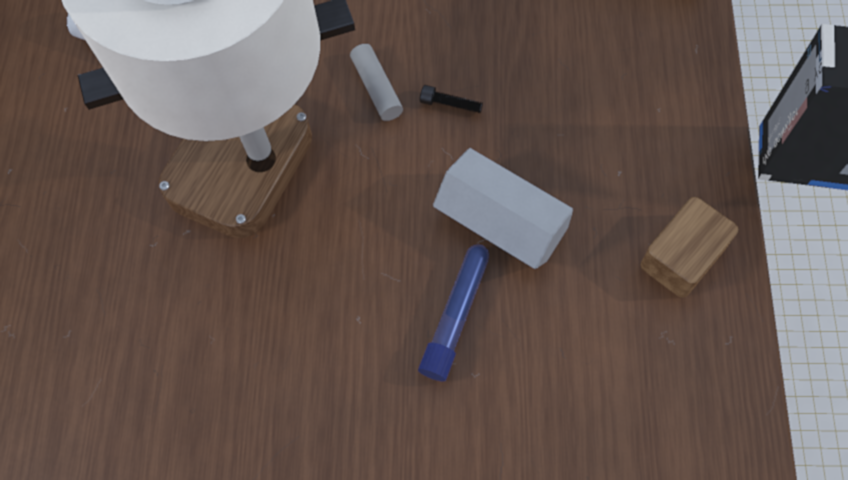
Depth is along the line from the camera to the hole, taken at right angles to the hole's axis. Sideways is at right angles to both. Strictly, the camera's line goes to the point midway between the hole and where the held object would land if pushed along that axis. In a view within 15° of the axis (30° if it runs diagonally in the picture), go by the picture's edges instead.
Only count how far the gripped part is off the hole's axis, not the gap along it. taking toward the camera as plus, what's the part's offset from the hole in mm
-4.6 mm

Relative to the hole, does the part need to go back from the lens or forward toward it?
Forward toward the lens, 4.6 mm.
